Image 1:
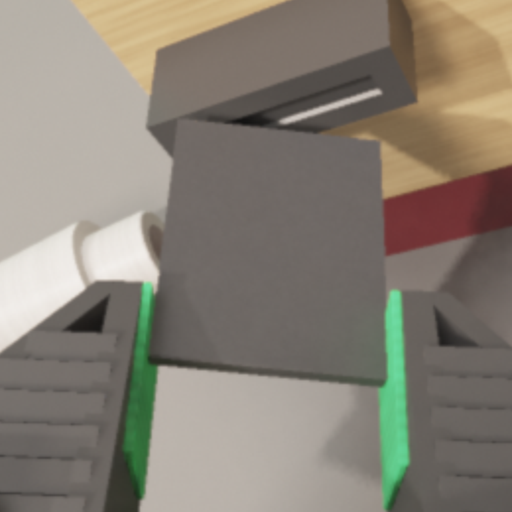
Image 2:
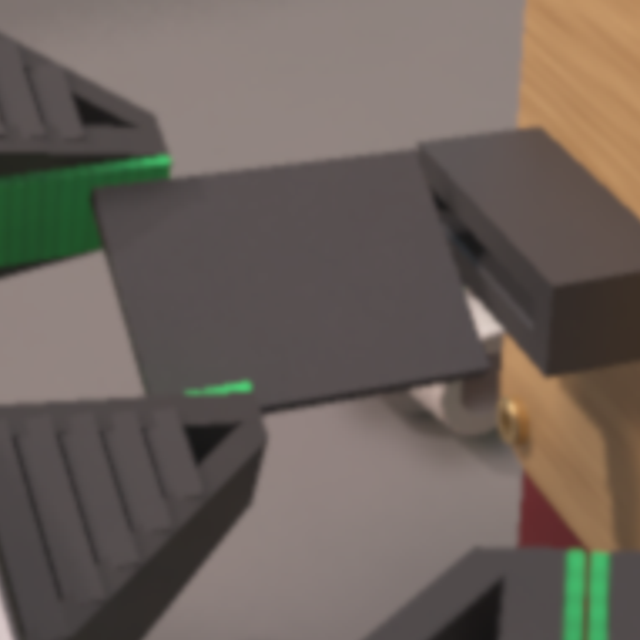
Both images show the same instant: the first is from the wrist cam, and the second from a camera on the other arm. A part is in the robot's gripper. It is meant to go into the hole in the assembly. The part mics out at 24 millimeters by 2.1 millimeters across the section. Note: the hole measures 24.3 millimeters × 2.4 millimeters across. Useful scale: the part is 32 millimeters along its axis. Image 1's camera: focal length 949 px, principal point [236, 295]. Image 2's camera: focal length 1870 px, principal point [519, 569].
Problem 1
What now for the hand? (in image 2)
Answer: Roll the part 33° counterclockwise, as seen from its back end. Then push it straight in.
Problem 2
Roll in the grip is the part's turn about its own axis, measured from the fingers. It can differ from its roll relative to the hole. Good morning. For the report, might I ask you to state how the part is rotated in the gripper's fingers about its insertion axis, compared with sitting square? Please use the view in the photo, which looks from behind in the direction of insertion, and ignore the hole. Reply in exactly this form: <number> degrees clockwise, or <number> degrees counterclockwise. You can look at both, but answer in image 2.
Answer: 6 degrees clockwise
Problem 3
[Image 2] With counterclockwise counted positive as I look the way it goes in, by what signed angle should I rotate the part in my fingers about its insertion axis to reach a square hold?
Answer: 6°
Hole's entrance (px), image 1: [278, 115]
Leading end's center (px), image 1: [278, 134]
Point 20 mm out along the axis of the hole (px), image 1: [273, 251]
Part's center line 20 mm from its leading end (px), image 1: [272, 273]
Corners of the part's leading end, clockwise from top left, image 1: [177, 117], [380, 139], [376, 151], [177, 129]
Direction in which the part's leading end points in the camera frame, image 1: [0.06, -0.83, 0.55]
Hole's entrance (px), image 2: [478, 255]
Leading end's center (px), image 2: [450, 261]
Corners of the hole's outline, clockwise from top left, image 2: [430, 190], [533, 302], [531, 326], [429, 212]
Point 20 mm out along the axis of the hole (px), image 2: [281, 286]
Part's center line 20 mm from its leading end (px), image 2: [251, 290]
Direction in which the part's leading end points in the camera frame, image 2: [0.90, -0.20, 0.38]
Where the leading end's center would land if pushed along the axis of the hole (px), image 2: [479, 256]
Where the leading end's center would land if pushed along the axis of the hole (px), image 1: [279, 116]
